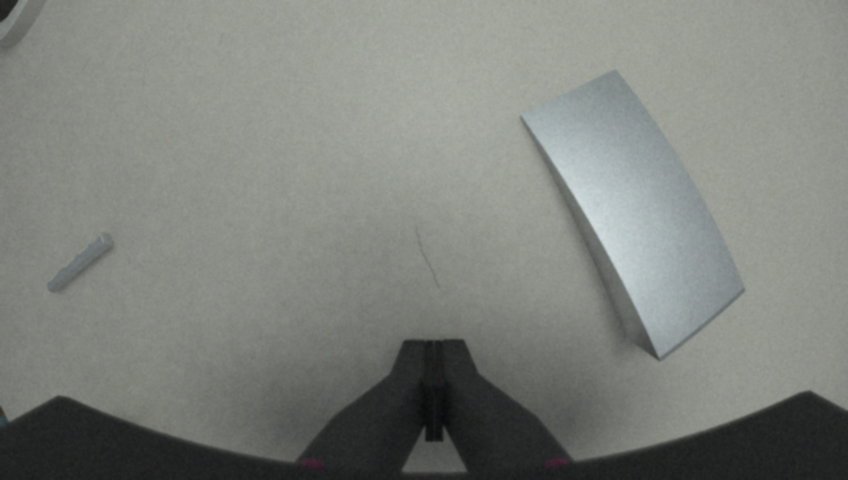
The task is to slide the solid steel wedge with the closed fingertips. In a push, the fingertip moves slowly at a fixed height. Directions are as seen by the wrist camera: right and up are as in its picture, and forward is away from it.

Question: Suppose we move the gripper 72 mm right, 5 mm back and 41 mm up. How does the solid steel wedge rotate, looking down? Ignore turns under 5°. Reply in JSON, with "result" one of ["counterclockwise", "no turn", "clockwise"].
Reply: {"result": "no turn"}

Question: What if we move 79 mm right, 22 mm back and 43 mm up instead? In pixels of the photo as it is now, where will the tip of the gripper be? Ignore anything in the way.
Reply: (672, 242)
